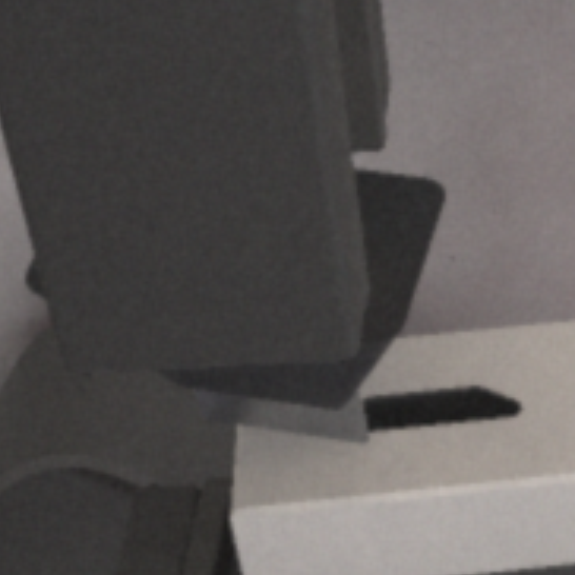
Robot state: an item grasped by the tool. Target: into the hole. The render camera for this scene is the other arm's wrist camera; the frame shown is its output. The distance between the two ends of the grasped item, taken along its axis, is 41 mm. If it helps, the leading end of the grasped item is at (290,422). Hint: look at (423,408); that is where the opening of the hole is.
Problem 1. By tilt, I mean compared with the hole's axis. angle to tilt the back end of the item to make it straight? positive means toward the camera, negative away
-11°
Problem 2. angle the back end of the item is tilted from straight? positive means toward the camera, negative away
+11°
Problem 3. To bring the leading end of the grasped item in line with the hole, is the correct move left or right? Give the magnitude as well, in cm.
Right, 0.89 cm
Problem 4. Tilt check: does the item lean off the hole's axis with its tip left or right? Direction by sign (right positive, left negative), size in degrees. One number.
+2
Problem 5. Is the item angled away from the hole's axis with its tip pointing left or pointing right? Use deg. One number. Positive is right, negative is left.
+2
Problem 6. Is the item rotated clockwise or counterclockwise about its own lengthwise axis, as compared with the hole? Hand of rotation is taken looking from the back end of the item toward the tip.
Clockwise
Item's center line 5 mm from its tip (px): (279,380)
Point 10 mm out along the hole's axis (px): (410,300)
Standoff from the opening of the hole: 0.05 cm
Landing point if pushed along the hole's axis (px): (291,427)
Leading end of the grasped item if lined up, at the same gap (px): (422,403)
